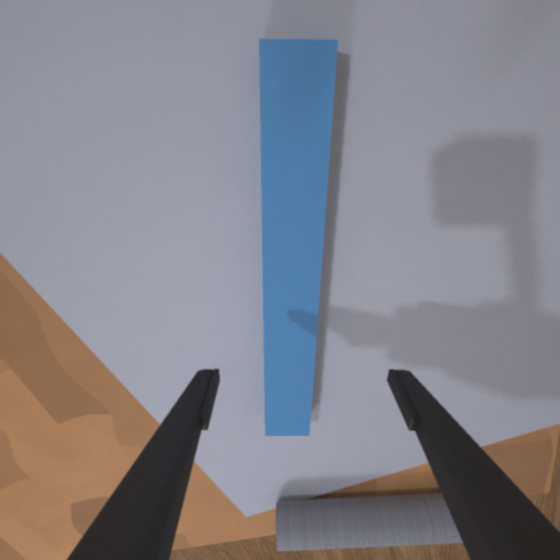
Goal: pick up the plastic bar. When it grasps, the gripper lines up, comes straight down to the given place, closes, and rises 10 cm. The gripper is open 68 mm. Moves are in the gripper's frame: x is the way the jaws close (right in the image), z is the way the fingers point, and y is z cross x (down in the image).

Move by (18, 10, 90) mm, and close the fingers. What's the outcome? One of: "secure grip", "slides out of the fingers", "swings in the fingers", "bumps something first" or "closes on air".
bumps something first
